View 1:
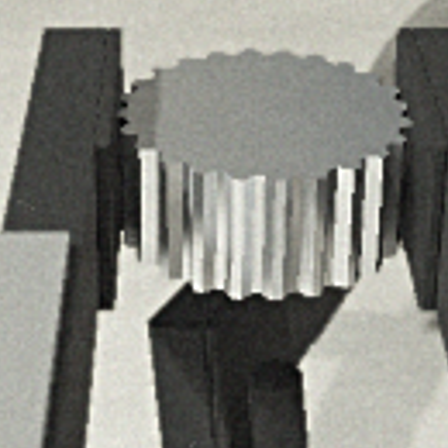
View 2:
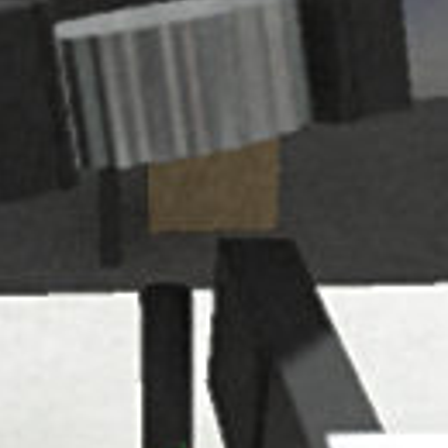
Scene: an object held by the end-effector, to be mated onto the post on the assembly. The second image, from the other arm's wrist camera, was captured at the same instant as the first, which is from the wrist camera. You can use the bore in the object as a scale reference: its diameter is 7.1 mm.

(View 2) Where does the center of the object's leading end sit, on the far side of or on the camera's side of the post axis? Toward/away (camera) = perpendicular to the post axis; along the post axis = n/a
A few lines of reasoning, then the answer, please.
View 2: lower end at [169, 137], post at [165, 287]
View 1: lower end at [260, 220], post at [274, 370]
Let g be the gap along the axis, d the offset away from view 2's camera, and s the offset to the right in view 2
s ≈ 0.8 mm
In view 2 it looks 18.0 mm out along the axis: 0.96 g + 0.28 d = 18.0
In view 1 it looks 17.4 mm out along the axis: 0.85 g - 0.48 d + 0.22 s = 17.4
Solving: g = 19.3 mm, d = -1.8 mm
Answer: camera's side

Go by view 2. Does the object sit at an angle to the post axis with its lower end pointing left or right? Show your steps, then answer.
Lower end at [169, 137]
10 mm back along its center line: [157, 53]
If it were straight, that would be at [168, 53]
The difference has a component of 10.6 px left
At about 8.56 px/mm, that's 10.6 / 8.56 = 1.2 mm
Its tail end leans asin(1.2 / 10) = 7° that way, so its lower end points right
Answer: right
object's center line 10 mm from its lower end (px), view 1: [262, 145]
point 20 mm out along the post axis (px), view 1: [260, 222]
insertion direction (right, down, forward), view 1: [0.10, 0.92, 0.37]
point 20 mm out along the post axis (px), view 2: [163, 128]
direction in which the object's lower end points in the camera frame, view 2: [0.17, 0.95, 0.24]
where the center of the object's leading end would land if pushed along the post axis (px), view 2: [172, 291]
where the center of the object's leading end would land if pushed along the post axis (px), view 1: [273, 362]

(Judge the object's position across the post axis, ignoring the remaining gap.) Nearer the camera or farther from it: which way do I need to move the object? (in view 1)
Nearer the camera.

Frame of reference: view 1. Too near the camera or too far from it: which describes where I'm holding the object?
Too far from it.
